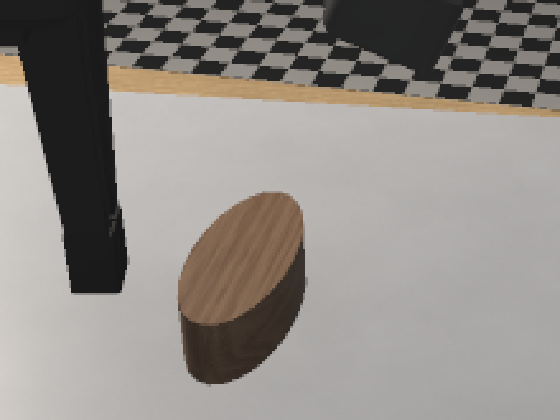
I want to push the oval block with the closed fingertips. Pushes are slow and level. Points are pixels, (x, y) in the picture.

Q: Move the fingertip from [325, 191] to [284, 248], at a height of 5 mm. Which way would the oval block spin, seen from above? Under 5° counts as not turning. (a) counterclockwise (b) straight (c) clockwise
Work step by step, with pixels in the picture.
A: In the picture, it goes mostly down.
The center of mass is at [245, 283]. Projected to the push's height, it's at [246, 300].
The push's line passes through the center of mass.
Pushing down, through the center of mass, slides it with almost no turn.
Answer: b
